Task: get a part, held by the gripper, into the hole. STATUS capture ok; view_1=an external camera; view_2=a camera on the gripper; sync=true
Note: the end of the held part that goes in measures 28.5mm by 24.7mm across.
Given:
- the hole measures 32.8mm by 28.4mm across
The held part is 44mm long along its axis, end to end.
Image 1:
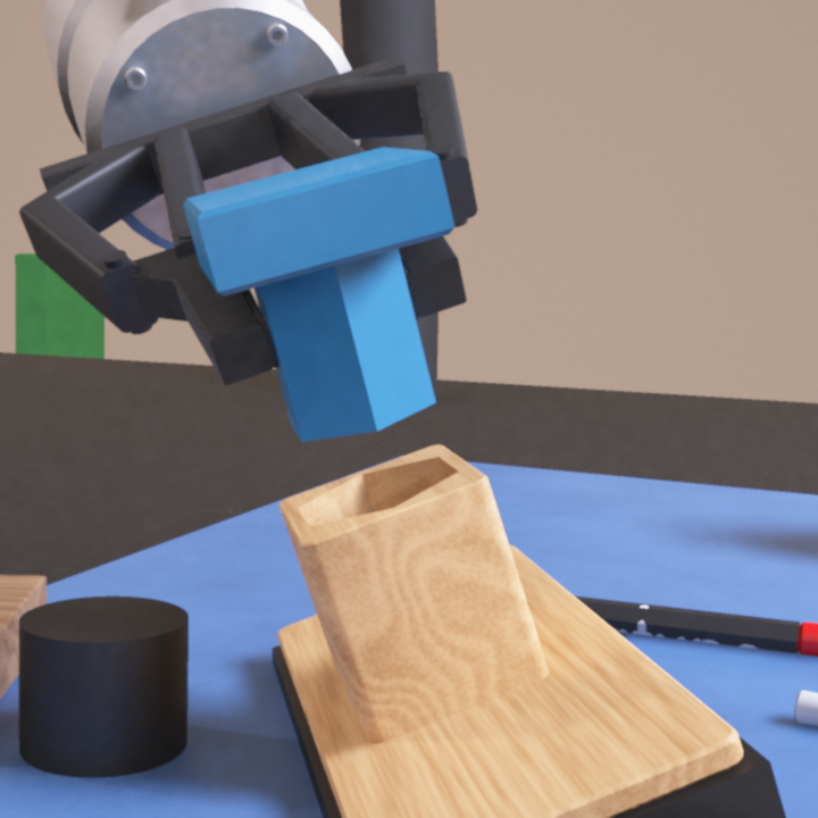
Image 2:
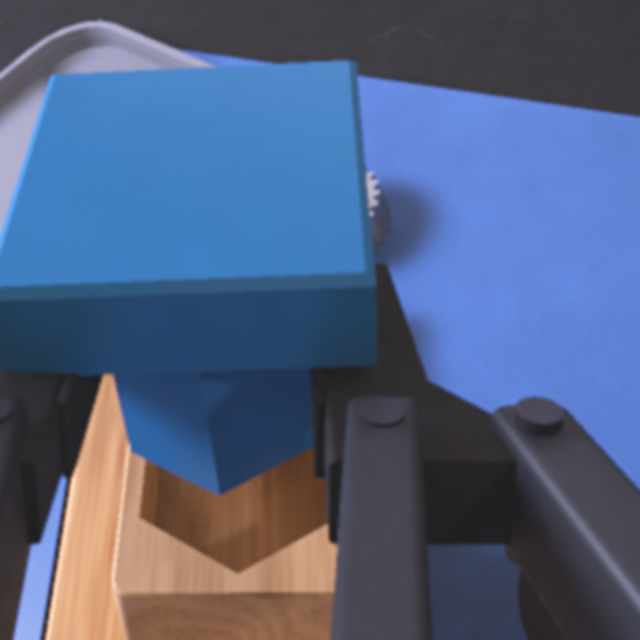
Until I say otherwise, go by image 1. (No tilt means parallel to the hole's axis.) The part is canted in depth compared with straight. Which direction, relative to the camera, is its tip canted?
Away from the camera
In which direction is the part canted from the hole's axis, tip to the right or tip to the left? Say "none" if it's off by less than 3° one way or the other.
Left
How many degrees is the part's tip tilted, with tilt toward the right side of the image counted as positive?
-4°
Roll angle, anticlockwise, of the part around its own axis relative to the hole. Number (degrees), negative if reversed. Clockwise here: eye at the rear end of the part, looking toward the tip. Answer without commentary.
0
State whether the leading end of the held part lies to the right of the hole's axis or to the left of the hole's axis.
Right
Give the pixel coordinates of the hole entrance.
(376, 490)
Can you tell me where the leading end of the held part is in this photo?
(362, 413)
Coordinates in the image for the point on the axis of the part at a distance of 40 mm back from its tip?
(305, 197)
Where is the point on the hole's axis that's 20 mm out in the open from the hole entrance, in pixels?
(342, 387)
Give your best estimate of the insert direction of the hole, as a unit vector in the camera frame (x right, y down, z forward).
[0.30, 0.93, 0.19]
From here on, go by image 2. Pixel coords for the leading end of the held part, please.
(225, 405)
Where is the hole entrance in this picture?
(241, 464)
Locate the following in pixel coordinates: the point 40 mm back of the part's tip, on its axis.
(193, 185)
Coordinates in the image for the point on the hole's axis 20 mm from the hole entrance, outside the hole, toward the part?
(237, 384)
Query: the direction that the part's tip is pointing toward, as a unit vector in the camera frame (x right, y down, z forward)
[0.06, 0.80, 0.59]
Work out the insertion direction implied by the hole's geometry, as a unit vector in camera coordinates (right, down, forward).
[0.00, 0.76, 0.65]
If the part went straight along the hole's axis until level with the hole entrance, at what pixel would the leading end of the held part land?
(228, 461)
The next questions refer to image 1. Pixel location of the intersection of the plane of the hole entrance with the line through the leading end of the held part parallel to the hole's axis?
(386, 487)
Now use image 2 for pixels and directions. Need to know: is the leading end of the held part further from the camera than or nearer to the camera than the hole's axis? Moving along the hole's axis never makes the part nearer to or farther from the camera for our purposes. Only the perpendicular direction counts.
Further
